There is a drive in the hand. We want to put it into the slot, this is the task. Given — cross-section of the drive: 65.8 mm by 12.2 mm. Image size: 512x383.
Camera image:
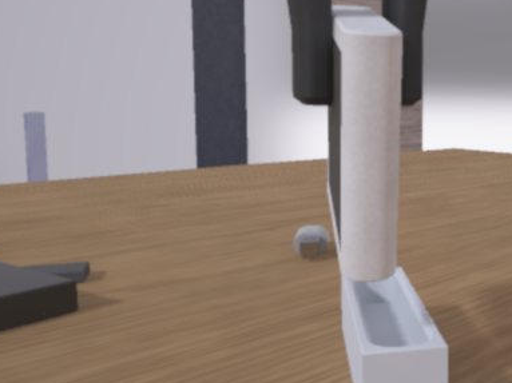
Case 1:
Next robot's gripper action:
Swing the drive's back end 11 deg away from the camera, pivoting on its lower end. Move the drive 7.3 mm right and 1.9 mm away from the camera. Then slide it straight in.
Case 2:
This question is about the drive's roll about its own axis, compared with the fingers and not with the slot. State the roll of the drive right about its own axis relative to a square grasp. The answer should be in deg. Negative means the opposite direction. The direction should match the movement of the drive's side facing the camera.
-12
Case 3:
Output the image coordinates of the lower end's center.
(357, 227)
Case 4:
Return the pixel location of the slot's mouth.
(385, 301)
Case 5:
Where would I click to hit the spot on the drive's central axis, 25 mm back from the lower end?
(358, 135)
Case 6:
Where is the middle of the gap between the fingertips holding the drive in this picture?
(358, 105)
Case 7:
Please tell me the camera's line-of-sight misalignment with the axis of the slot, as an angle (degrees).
73
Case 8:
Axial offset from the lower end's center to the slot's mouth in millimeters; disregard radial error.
20.9 mm
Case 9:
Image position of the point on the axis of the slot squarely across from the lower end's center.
(385, 225)
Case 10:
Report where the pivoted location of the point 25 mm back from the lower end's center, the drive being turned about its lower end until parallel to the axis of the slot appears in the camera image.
(356, 132)
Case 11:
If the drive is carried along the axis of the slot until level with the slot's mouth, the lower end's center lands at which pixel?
(358, 304)
